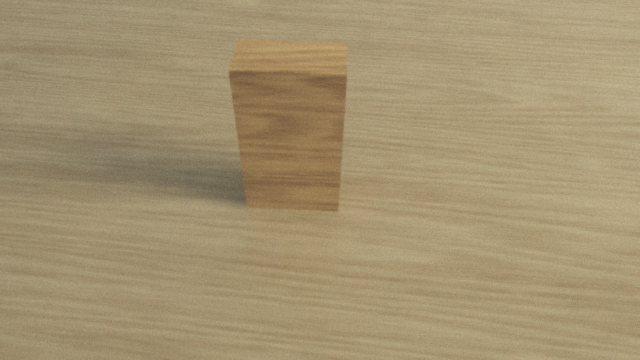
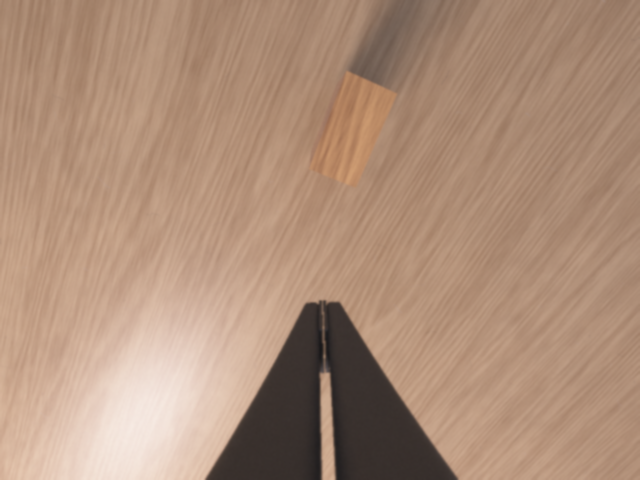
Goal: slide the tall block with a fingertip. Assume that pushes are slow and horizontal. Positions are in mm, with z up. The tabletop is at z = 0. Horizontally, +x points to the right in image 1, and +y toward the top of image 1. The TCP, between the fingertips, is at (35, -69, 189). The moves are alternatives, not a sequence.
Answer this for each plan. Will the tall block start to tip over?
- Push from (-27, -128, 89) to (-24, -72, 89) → Yes
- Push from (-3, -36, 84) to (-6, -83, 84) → Yes
